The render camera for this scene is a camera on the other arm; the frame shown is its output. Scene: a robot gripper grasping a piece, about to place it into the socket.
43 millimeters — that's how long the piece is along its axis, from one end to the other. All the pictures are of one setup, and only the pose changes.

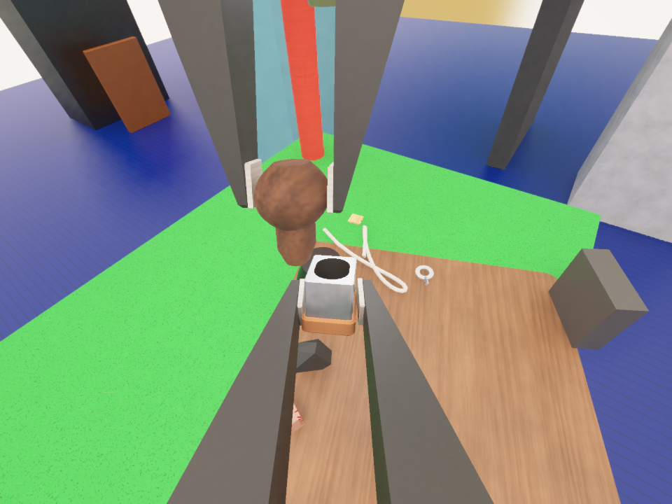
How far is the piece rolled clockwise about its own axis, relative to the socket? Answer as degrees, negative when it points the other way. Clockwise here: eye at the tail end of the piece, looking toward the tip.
11.9
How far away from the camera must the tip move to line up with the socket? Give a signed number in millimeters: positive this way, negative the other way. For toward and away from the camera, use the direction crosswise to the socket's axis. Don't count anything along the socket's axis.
-2
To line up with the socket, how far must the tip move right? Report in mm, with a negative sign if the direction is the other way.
16
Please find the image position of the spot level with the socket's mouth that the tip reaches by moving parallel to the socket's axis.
(298, 265)
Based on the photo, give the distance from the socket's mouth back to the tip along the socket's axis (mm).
3

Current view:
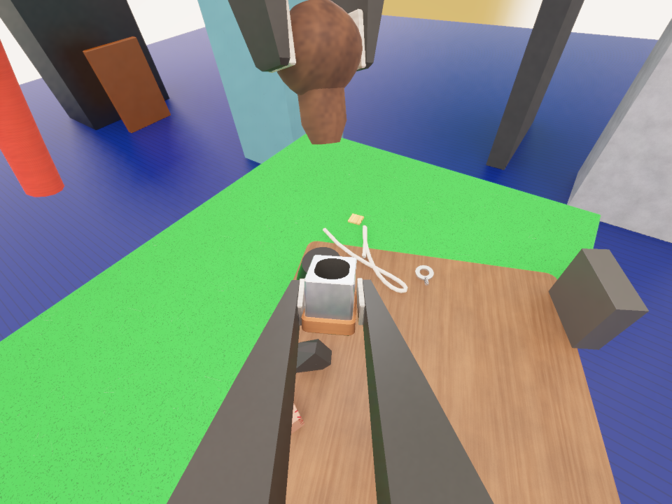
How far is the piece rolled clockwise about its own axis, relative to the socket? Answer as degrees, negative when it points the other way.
-33.7
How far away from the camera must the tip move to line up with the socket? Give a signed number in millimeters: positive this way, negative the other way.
-2
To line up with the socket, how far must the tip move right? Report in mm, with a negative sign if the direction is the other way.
4
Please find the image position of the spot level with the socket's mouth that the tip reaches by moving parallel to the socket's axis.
(324, 266)
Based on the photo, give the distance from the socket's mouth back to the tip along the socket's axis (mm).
54

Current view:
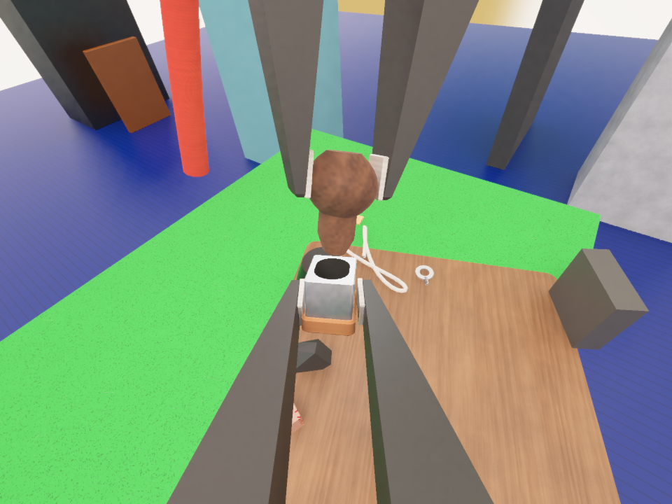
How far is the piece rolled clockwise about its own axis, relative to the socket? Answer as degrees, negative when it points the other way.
-24.9
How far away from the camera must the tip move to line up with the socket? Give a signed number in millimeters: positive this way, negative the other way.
-4
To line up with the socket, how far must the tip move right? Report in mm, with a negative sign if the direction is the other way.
-1
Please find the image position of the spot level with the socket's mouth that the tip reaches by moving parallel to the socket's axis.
(333, 264)
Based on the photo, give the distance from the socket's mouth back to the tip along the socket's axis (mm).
7

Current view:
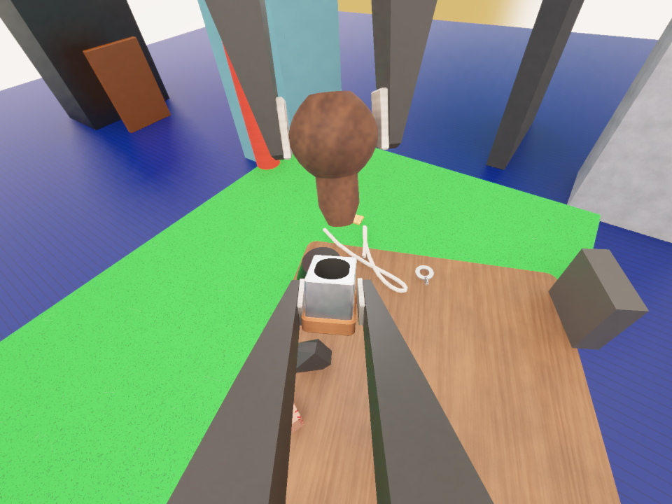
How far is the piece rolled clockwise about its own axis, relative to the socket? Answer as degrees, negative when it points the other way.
-4.1
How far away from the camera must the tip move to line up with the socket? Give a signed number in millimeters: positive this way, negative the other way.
15
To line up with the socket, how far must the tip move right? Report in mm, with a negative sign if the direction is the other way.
-3
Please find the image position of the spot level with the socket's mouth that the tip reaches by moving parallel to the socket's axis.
(338, 284)
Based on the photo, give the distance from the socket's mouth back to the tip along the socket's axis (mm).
27

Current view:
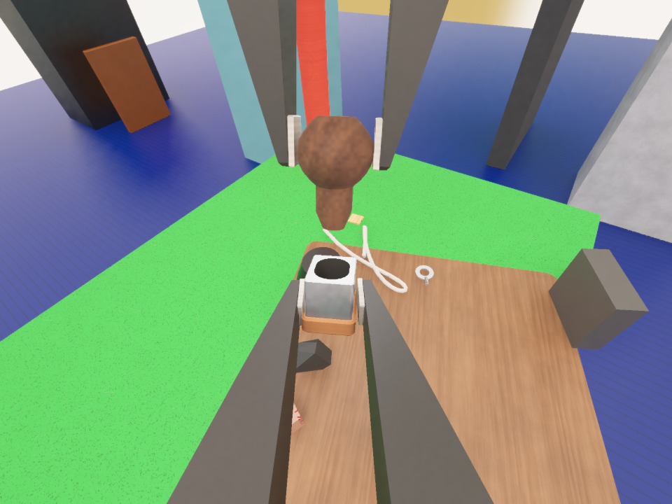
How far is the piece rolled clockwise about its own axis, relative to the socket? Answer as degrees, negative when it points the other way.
0.0
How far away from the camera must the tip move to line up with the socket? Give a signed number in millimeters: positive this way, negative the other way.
0
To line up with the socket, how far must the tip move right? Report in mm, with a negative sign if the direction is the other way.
0
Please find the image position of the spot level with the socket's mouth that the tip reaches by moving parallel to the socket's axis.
(332, 267)
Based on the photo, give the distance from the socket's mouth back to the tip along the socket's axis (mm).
21

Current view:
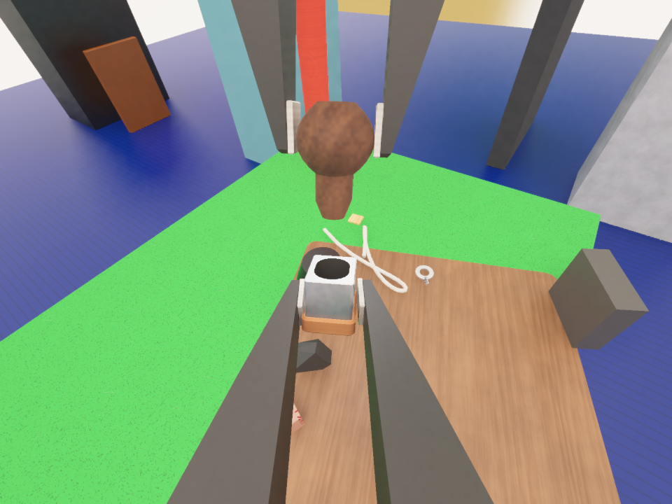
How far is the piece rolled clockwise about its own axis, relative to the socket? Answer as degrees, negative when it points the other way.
0.0
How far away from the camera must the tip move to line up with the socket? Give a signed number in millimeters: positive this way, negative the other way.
0
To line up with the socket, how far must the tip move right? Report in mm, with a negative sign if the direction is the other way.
0
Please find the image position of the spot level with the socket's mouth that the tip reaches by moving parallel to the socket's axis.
(332, 268)
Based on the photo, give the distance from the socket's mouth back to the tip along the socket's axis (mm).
25

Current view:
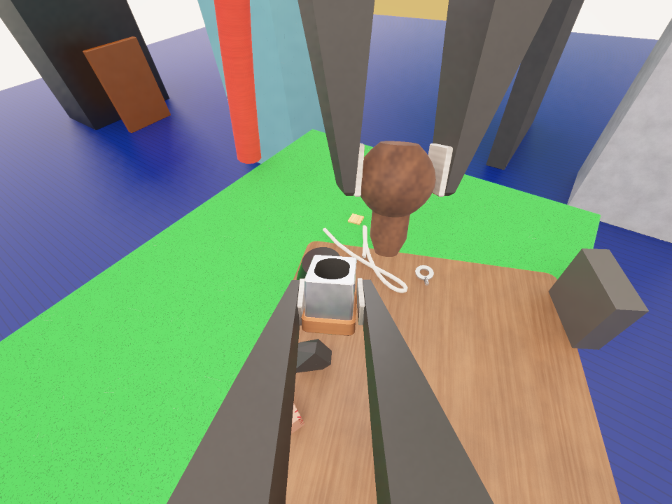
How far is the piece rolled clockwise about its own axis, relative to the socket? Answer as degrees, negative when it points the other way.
5.0
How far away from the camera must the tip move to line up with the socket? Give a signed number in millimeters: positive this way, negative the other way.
4
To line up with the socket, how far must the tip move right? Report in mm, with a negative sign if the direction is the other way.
-23
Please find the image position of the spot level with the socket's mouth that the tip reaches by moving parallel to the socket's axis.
(383, 275)
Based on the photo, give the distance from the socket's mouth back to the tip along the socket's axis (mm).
12

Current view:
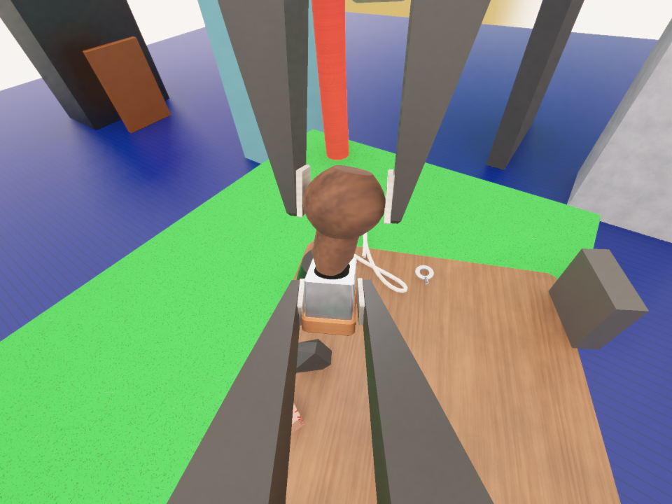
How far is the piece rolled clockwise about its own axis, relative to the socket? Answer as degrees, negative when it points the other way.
30.8
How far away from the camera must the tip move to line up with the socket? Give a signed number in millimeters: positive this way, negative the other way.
6
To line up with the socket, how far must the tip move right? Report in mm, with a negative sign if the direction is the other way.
1
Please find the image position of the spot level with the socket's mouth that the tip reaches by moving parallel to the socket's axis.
(329, 274)
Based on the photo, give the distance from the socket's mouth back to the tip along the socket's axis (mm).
3
